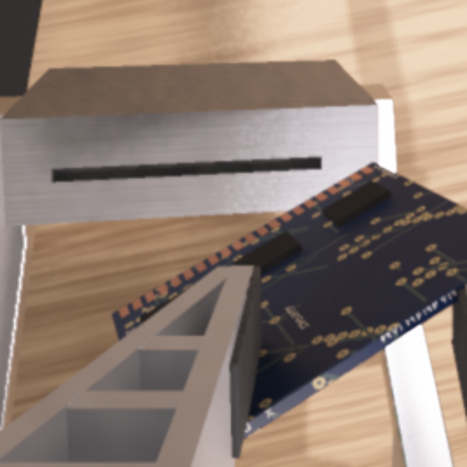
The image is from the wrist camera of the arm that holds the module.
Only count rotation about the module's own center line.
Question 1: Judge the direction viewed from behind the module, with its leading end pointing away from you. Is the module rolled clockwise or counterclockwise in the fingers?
counterclockwise
